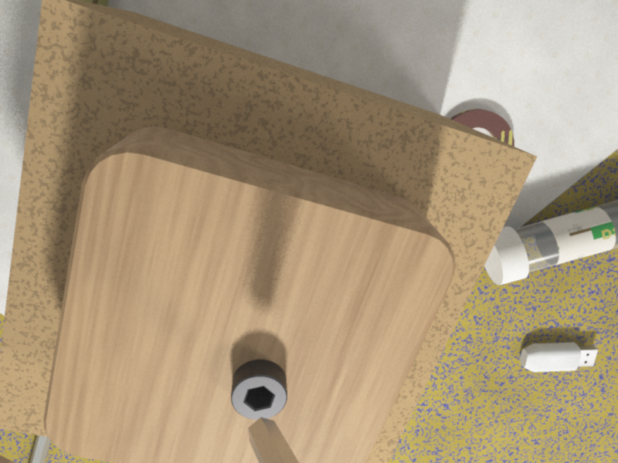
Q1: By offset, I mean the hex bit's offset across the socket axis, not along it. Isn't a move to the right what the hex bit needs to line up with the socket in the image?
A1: No
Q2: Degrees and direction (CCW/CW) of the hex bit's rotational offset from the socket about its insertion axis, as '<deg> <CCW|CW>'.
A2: 19.3 CCW
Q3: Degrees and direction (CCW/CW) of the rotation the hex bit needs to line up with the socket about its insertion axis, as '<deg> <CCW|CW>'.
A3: 19.3 CW
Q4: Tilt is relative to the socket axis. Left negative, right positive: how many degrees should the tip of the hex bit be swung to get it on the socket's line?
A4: 15.6°
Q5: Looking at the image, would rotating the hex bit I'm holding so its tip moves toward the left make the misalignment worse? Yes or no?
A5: Yes
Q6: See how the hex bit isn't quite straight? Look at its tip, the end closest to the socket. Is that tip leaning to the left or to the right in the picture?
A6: Left
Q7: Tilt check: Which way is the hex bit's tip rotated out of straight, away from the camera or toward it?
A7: The tip is rotated 13.9° away from the camera.
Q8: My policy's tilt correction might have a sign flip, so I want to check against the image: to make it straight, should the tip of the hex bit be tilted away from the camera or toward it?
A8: The tip should be tilted toward the camera.
